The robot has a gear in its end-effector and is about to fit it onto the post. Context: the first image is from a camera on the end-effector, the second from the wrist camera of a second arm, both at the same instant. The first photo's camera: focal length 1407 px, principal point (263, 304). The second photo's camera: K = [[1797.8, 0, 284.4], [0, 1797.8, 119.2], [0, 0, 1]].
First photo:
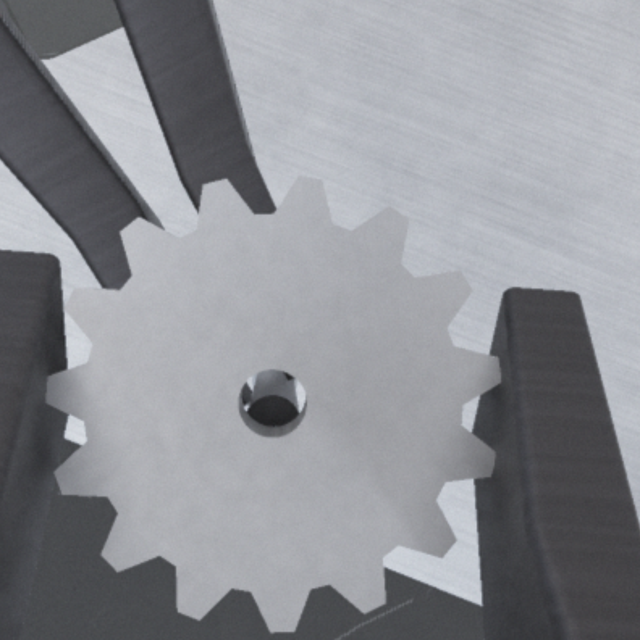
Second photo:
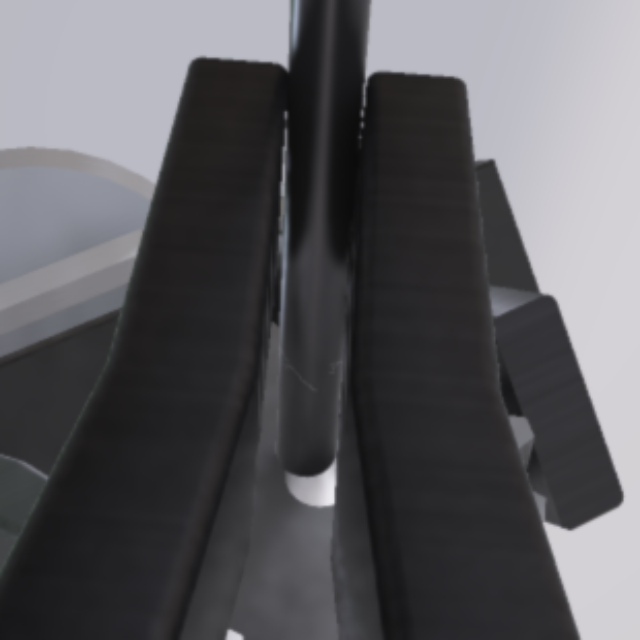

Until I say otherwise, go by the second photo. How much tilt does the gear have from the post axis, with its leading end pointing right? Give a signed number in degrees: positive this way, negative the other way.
0.3

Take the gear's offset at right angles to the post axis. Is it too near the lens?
Yes

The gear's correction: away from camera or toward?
Away from the camera.
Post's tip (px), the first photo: (272, 423)
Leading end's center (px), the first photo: (273, 395)
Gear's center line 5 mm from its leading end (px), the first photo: (273, 399)
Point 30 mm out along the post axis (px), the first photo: (270, 461)
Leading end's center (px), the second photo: (319, 476)
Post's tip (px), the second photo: (305, 451)
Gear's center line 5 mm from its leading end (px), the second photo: (317, 506)
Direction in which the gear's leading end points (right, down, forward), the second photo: [0.03, -0.67, -0.74]
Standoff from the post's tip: 0.3 mm
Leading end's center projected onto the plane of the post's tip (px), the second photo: (319, 475)
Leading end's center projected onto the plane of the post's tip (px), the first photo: (273, 394)

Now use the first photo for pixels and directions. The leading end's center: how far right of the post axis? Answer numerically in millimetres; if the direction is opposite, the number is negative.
0.1
